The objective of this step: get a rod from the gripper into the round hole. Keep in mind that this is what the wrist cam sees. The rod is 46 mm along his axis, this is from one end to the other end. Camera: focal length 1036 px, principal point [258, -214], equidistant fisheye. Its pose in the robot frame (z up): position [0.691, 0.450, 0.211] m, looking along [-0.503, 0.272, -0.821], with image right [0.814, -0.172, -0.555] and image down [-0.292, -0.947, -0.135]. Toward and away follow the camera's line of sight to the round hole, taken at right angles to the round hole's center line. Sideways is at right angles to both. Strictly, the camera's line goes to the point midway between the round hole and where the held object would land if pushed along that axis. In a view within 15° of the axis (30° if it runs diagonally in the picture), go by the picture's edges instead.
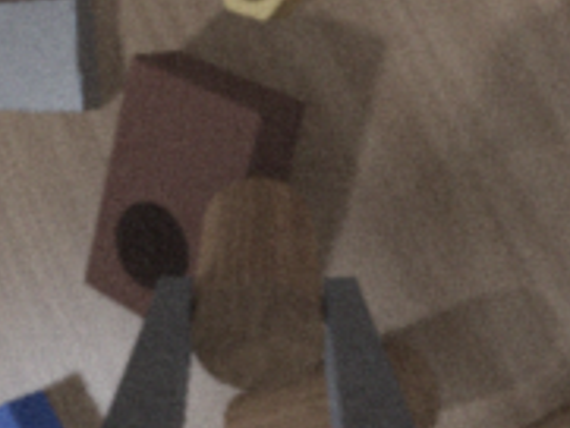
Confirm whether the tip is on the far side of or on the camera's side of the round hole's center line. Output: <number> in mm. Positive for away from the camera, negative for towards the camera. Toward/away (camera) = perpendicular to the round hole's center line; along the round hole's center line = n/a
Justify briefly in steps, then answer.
Tip at [258, 227], round hole at [150, 247]
Gap along the axis ≈ 13.6 mm
Pushed straight in, it lands at [292, 214]
Its miss has a component of 143.9 px towards the camera
Scale that way ≈ 3.37 px/mm
Offset = 143.9 / 3.37 = 42.7 mm
So: -42.7
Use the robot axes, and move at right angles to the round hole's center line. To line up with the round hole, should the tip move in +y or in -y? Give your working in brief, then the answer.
Move down in the image ≈ -3.9 mm, along [0.23, -0.97, 0.00]
Move away from the camera ≈ 42.7 mm, along [-0.97, -0.23, 0.00]
y: -3.9 × -0.97 + 42.7 × -0.23 = -6.0 mm
So: -y
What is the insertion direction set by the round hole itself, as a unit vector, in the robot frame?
[0.00, 0.00, -1.00]
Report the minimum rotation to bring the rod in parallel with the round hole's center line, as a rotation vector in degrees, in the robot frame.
[-17, -31, 0]
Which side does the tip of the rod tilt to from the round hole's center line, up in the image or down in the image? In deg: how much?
22° up
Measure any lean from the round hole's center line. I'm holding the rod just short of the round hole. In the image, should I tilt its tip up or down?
Down
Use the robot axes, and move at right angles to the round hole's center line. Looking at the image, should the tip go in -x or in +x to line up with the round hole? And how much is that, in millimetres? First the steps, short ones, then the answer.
Move down in the image ≈ -3.9 mm, along [0.23, -0.97, 0.00]
Move away from the camera ≈ 42.7 mm, along [-0.97, -0.23, 0.00]
x: -3.9 × 0.23 + 42.7 × -0.97 = -42.3 mm
So: 42.3 mm -x
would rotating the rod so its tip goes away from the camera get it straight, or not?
no
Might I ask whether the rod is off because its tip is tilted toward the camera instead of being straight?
No
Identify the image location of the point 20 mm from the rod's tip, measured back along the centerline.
[258, 269]
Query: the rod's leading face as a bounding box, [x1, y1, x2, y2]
[203, 178, 312, 274]
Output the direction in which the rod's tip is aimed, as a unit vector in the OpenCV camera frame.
[0.00, 0.00, 1.00]
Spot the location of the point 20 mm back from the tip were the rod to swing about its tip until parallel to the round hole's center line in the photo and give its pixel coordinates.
[200, 248]
